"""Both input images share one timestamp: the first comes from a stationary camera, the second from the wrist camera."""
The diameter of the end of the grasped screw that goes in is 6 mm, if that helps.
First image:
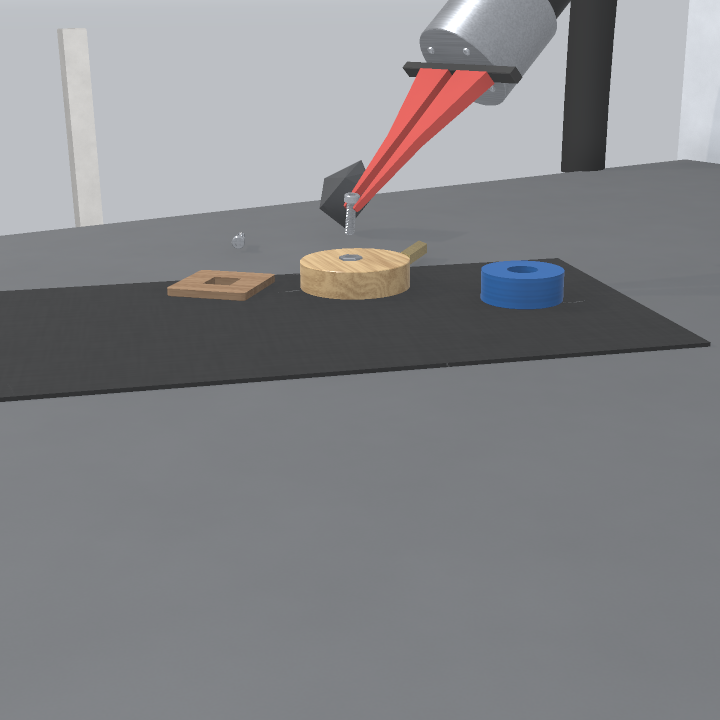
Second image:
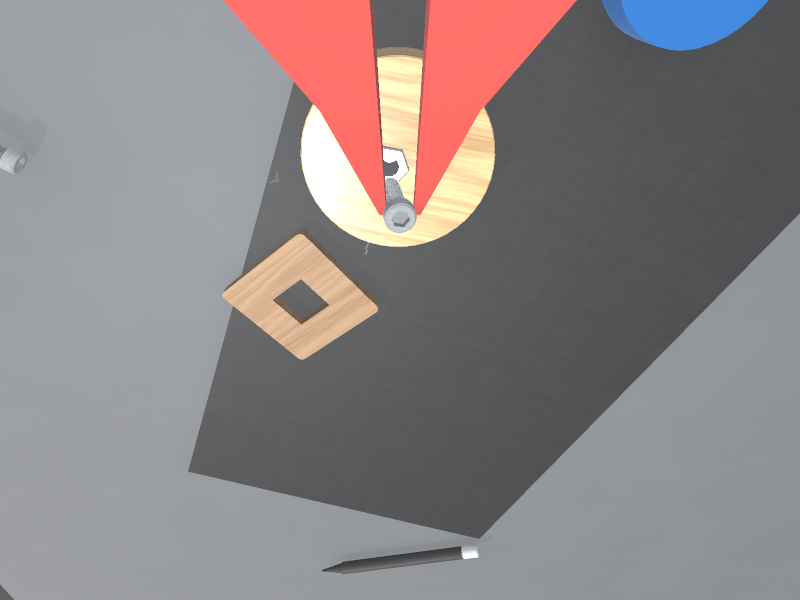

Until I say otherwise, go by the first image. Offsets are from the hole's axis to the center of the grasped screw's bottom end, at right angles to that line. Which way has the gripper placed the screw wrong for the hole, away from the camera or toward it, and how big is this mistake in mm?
Toward the camera, 1 mm.
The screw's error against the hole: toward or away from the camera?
Toward
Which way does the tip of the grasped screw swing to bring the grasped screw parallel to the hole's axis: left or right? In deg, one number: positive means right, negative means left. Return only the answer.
+5
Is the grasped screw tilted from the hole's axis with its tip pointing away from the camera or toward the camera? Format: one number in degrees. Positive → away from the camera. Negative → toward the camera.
+7
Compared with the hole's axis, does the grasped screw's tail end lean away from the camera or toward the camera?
Toward
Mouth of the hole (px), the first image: [350, 256]
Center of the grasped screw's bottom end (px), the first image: [349, 233]
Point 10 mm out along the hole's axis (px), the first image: [350, 240]
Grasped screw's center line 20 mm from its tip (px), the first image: [351, 201]
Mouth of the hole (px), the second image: [388, 166]
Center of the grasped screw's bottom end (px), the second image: [390, 186]
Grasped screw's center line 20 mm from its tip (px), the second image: [398, 212]
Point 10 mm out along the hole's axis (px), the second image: [388, 177]
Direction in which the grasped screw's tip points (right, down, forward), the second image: [-0.14, -0.57, 0.81]
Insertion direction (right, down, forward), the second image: [0.00, -0.58, 0.81]
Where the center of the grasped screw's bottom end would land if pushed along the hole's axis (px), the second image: [390, 170]
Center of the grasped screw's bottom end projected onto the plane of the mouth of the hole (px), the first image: [349, 256]
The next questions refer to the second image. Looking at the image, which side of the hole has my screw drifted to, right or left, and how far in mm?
Right, 1 mm
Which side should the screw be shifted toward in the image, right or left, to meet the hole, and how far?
Left, 1 mm
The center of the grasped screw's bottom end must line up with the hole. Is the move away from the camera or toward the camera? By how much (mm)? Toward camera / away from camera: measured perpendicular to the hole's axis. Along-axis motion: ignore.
Toward, 1 mm
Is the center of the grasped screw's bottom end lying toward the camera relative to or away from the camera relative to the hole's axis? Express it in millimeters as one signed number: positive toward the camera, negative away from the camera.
-1
